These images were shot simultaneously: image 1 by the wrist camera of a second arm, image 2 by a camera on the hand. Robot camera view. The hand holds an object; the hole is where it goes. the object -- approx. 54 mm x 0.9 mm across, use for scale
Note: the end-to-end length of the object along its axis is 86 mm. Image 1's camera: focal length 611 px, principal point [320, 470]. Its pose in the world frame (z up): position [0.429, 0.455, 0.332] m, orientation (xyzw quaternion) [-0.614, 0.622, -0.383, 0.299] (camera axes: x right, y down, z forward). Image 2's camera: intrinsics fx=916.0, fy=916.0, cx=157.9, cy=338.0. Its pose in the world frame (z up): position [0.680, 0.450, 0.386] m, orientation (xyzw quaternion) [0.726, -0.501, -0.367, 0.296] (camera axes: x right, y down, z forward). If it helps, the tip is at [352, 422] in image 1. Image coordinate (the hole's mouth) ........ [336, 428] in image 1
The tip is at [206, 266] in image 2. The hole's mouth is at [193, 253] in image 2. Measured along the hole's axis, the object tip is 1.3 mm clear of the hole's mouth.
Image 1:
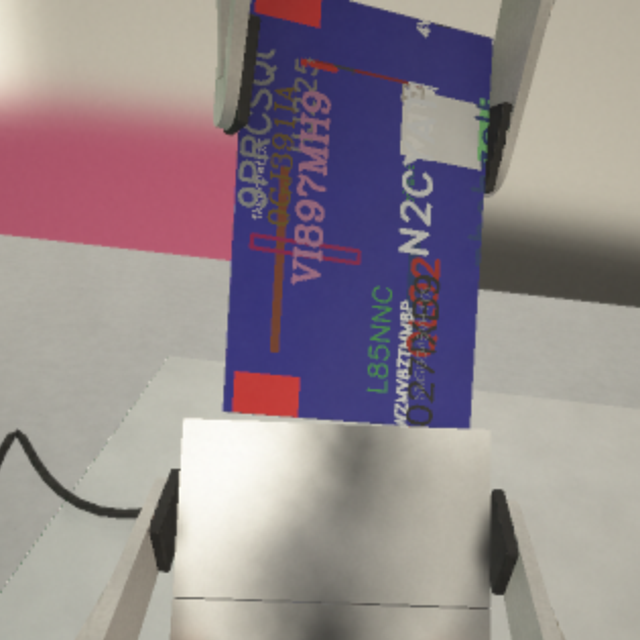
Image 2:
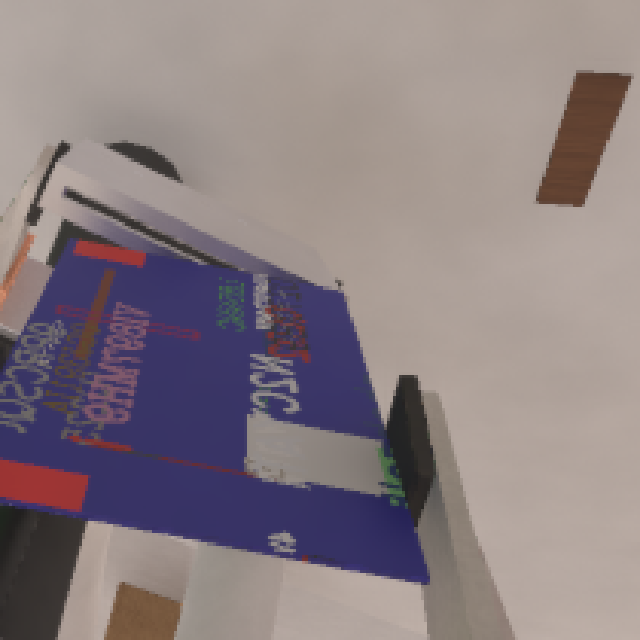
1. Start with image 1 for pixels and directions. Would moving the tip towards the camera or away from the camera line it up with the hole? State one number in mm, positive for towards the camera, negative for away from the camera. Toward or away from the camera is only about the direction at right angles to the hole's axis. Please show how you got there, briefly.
Tip at [352, 422], hole at [336, 428]
Gap along the axis ≈ 1.3 mm
Pushed straight in, it lands at [352, 428]
Its miss has a component of 0.8 px towards the camera
Scale that way ≈ 0.91 px/mm
Offset = 0.8 / 0.91 = 0.9 mm
=> -0.9

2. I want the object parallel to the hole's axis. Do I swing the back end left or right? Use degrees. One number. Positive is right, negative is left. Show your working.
Tip at [352, 422]
50 mm back along its center line: [366, 182]
If it were straight, that would be at [358, 197]
The difference has a component of 6.4 px right
At about 4.68 px/mm, that's 6.4 / 4.68 = 1.4 mm
Its back end leans asin(1.4 / 50) = 2° that way, so its tip points left
=> -2

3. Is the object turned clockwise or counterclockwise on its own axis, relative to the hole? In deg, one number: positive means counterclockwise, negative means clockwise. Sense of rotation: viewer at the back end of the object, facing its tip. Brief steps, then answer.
Across its tip, its midline runs from [229, 412] to [463, 430]
Matched to the hole, that would run from [230, 414] to [474, 429]
So it's rolled about 15° counterclockwise
=> +15

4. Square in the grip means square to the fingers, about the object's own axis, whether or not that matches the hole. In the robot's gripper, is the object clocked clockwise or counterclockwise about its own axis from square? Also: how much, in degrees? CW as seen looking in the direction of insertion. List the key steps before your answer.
Across its tip, its midline runs from [229, 412] to [463, 430]
Square in the fingers, that would run from [232, 411] to [455, 431]
So it's rolled about 8° clockwise
=> Clockwise, 8°

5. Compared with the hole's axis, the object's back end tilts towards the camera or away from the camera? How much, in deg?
Towards, 7°

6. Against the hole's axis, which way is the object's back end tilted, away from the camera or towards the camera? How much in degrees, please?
Towards, 7°

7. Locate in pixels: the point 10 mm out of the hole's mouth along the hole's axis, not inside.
[338, 382]

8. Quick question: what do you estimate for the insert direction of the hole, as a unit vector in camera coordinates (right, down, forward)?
[-0.03, 0.99, -0.12]

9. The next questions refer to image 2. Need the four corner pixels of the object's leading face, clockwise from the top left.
[77, 238], [336, 289], [335, 293], [76, 243]

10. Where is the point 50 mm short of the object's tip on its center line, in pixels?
[197, 384]

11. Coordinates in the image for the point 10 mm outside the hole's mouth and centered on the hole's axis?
[193, 264]

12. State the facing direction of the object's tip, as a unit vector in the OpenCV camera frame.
[0.07, -0.41, 0.91]

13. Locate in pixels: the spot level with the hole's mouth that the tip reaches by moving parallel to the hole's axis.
[206, 264]
